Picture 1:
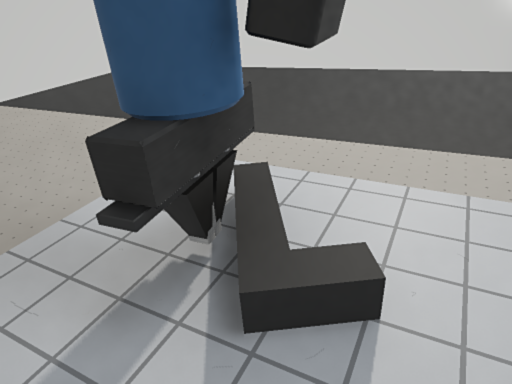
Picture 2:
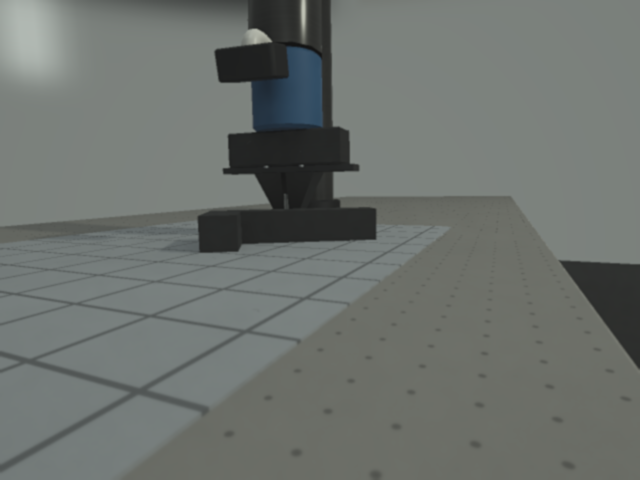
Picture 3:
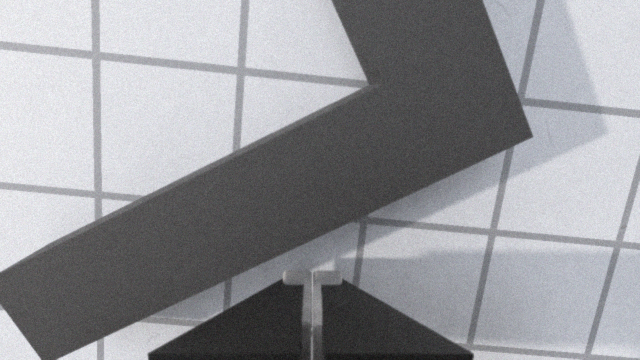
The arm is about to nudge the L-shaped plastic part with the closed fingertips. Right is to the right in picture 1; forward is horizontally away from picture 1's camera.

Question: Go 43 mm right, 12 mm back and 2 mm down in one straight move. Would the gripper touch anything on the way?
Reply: Yes
